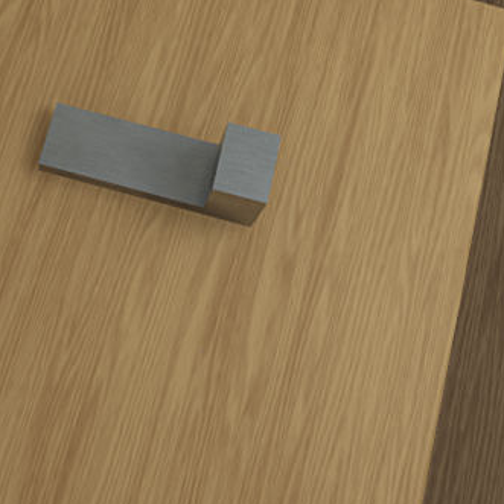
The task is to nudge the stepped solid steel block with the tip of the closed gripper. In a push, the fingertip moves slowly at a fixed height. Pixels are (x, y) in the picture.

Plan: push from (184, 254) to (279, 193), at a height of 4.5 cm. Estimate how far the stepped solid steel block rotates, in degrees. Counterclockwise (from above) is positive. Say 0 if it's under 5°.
18

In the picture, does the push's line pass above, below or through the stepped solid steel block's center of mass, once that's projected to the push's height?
Below it
